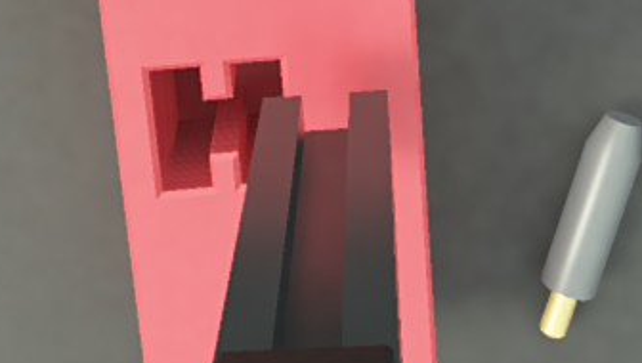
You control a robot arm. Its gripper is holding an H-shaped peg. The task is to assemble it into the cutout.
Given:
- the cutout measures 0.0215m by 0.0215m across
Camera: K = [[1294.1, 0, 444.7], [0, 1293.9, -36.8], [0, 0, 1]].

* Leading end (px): (330, 147)
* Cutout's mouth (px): (220, 128)
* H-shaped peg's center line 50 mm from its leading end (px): (319, 323)
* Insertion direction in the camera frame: [-0.11, -0.25, 0.96]
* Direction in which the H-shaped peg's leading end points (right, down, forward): [-0.06, -0.29, 0.96]
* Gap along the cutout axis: 1.38 cm
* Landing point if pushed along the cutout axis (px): (327, 115)
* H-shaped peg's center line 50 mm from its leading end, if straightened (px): (342, 307)
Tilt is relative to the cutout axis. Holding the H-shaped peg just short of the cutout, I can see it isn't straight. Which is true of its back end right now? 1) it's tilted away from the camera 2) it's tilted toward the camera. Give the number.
1
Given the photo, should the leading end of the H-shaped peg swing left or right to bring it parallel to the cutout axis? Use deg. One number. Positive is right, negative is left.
-3
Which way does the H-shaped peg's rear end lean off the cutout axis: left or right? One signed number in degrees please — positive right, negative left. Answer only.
-3
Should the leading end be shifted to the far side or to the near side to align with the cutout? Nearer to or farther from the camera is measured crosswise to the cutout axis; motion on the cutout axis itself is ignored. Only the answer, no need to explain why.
Far side
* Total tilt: 4 deg
